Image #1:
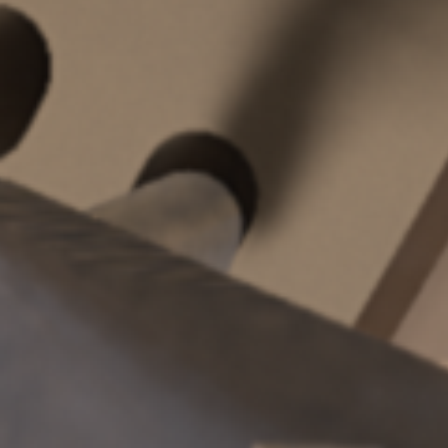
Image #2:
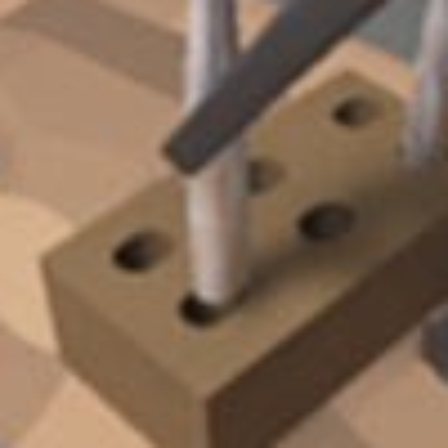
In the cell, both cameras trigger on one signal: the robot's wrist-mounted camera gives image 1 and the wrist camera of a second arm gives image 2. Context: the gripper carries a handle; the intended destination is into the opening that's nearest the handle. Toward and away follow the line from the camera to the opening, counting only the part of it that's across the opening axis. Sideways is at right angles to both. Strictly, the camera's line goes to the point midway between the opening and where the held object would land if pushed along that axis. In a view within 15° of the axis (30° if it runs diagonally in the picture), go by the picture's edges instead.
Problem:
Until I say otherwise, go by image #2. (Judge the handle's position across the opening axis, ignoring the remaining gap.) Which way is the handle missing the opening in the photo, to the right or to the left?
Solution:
It's missing it to the right.
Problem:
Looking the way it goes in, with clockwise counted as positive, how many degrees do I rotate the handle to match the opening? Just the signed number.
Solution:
+10
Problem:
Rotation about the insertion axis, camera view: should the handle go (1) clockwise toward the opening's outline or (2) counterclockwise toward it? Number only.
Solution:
1
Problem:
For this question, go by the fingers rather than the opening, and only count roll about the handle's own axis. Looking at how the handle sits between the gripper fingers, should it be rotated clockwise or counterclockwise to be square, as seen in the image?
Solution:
Counterclockwise
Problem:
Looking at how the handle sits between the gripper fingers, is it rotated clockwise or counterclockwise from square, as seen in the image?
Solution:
Clockwise
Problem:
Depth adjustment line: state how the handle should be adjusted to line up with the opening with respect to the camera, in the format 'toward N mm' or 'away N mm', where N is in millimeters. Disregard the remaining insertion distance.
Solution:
away 2.4 mm
